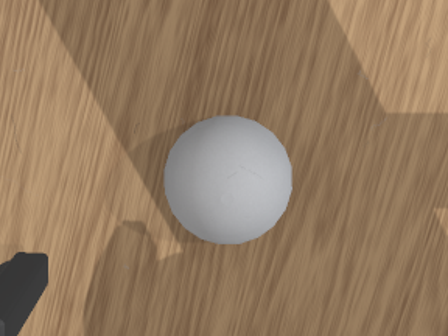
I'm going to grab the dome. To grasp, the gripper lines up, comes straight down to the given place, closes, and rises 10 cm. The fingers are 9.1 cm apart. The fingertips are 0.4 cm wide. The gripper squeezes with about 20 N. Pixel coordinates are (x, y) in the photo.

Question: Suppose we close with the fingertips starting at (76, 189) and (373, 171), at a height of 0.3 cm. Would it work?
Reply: Yes
